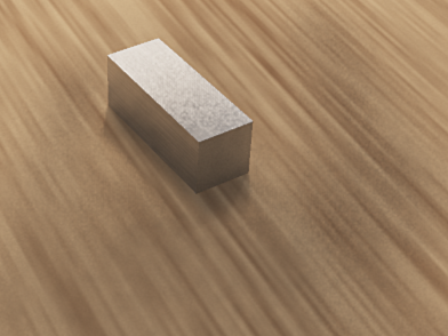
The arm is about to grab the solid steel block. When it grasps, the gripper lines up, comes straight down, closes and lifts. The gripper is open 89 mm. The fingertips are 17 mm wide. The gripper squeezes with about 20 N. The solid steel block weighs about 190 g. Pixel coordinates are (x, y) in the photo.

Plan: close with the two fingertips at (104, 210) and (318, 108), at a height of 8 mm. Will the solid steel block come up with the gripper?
Yes
